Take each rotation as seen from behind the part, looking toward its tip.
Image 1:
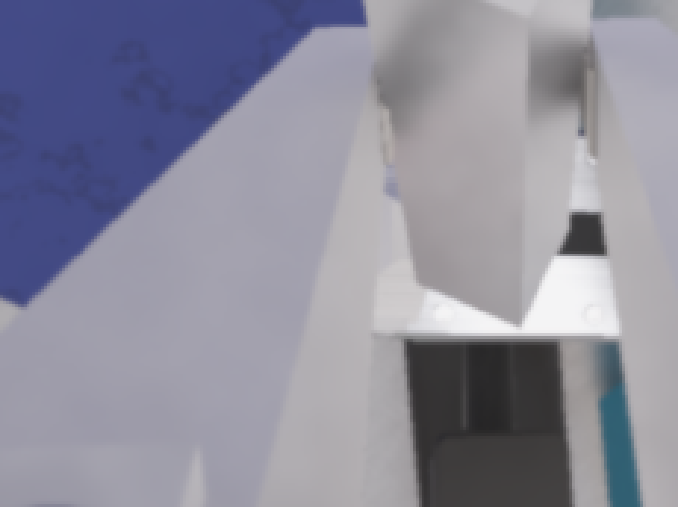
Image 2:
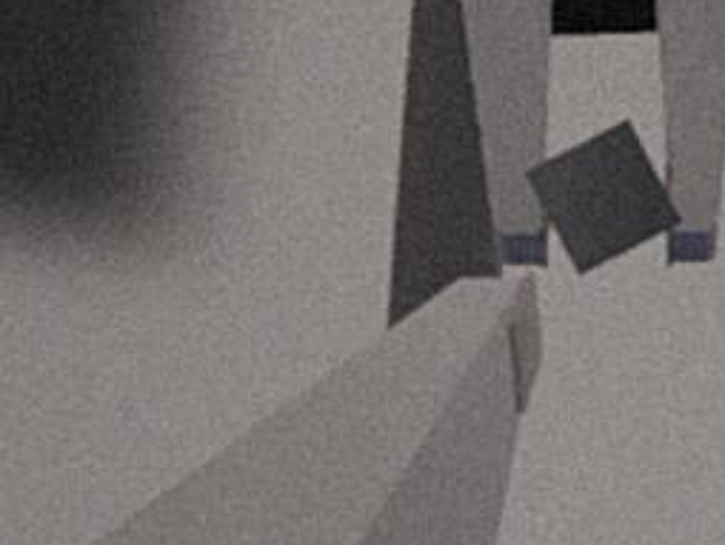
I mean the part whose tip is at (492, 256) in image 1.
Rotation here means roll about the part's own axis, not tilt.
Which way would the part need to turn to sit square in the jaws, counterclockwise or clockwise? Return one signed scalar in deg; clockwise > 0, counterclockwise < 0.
-26.6
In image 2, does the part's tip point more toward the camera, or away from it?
toward
